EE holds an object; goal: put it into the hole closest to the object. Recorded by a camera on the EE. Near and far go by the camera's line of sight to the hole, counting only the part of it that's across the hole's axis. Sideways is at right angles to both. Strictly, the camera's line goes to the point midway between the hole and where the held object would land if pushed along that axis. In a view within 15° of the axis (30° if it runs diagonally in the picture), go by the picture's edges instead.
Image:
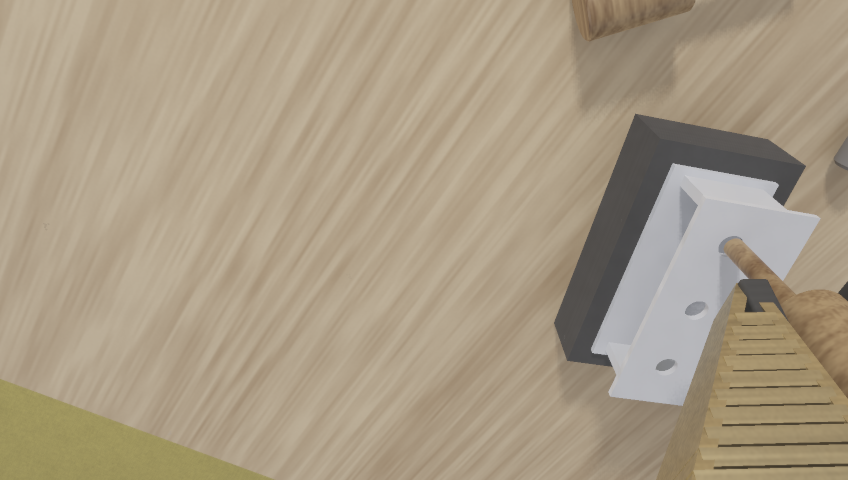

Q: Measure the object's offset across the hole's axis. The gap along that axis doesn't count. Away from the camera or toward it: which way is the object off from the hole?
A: toward
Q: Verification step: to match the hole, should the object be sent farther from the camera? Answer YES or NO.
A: YES
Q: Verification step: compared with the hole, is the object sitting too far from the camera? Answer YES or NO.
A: NO
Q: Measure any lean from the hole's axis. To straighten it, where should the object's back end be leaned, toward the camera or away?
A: It should be leaned away from the camera.
